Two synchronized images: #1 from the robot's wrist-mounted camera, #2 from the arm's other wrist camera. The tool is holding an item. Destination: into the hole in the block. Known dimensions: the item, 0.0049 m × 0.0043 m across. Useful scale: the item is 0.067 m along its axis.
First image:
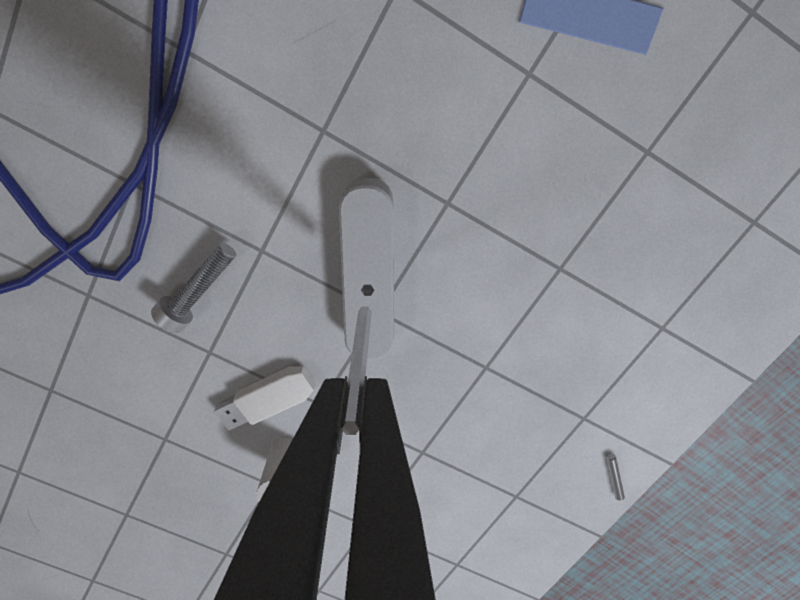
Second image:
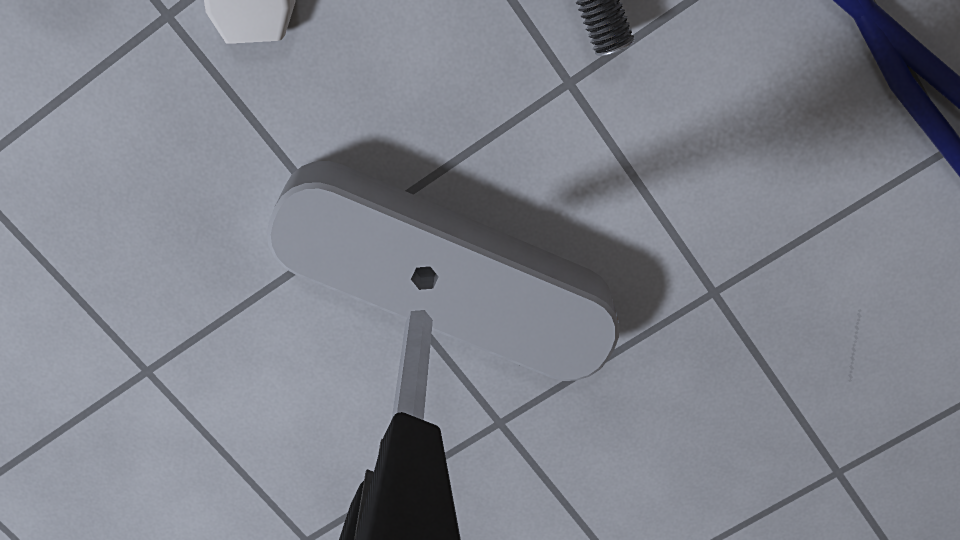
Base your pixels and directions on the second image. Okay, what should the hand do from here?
It's lined up and straight, so push it straight in.
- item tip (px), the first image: [365, 311]
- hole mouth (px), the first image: [367, 290]
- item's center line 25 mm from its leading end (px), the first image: [360, 345]
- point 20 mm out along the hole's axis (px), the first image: [364, 312]
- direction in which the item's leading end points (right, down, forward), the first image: [0.00, -0.40, 0.92]
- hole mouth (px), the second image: [424, 278]
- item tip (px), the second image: [419, 320]
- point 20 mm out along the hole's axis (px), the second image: [419, 323]
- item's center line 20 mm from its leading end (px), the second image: [412, 374]
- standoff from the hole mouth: 18.8 mm
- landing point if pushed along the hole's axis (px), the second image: [424, 277]
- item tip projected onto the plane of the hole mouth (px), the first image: [367, 290]
